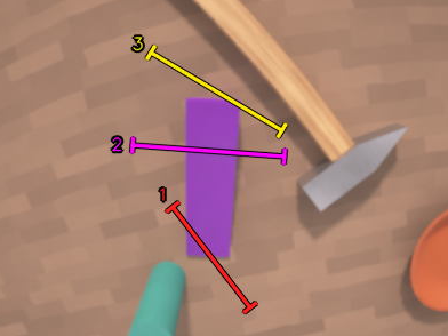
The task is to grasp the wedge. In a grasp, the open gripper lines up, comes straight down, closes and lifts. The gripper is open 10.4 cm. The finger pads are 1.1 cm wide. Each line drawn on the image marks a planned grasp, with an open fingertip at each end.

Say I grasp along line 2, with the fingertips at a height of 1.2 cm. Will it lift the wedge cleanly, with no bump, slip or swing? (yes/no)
yes
